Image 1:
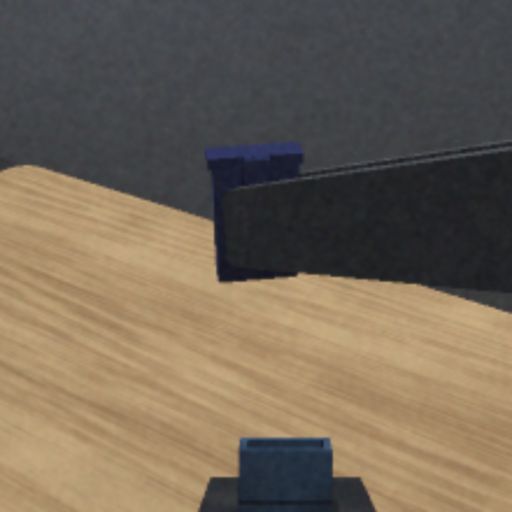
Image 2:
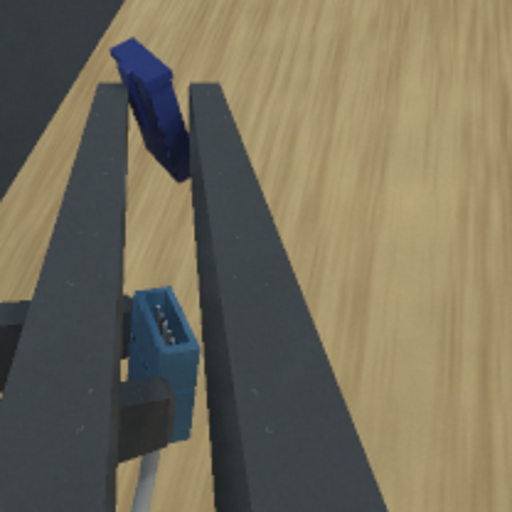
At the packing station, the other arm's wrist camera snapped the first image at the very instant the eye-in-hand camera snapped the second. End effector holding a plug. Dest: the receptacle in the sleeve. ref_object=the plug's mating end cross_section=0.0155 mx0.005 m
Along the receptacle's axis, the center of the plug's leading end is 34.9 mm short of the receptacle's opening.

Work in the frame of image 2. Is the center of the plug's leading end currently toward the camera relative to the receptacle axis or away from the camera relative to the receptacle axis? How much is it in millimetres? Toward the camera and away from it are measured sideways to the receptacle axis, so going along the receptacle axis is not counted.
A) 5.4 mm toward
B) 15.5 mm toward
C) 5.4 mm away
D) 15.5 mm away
C
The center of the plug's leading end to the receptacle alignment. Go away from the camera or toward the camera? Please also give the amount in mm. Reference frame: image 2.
toward, 5.4 mm
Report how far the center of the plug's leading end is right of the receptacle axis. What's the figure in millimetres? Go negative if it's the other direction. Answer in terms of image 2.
-1.8
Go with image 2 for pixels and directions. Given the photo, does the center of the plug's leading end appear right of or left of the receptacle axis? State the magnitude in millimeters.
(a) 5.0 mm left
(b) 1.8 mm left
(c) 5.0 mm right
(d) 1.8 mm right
b
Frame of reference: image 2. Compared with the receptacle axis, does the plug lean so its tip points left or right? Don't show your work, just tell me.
right
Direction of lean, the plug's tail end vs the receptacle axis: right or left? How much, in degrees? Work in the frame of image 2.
left, 19 degrees
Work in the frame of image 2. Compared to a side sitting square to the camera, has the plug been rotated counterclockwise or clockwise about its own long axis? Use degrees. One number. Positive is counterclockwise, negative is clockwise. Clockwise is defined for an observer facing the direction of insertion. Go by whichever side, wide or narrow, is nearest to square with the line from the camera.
16
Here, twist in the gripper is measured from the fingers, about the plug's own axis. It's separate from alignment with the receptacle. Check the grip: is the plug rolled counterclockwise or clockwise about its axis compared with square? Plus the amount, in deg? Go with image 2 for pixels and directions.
counterclockwise, 26 degrees
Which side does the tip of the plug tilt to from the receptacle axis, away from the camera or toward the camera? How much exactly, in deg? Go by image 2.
away, 7 degrees
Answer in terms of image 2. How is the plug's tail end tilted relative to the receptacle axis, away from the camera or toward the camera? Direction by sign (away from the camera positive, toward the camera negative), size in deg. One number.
-7
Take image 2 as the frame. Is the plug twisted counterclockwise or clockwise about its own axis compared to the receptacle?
counterclockwise
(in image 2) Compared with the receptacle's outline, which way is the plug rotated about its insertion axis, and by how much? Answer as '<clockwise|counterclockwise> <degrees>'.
counterclockwise 8
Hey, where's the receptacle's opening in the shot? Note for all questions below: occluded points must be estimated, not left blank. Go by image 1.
(285, 443)
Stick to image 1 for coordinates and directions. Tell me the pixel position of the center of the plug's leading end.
(256, 274)
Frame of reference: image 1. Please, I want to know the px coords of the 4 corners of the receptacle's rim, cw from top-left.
(247, 439), (322, 439), (324, 448), (246, 448)
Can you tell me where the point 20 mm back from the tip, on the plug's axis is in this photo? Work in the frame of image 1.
(254, 176)
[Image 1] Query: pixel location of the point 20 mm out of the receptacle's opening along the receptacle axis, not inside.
(285, 349)
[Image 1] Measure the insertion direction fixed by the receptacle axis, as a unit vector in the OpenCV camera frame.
[0.00, 0.96, 0.29]
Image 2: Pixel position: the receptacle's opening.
(166, 317)
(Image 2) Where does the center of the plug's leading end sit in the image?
(172, 160)
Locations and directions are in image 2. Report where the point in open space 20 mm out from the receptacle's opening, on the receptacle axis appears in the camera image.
(173, 239)
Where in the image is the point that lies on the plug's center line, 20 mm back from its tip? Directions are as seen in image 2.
(145, 79)
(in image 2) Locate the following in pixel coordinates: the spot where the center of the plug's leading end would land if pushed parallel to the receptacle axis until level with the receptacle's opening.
(159, 298)
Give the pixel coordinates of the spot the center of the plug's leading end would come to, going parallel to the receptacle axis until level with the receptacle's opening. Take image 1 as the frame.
(257, 443)
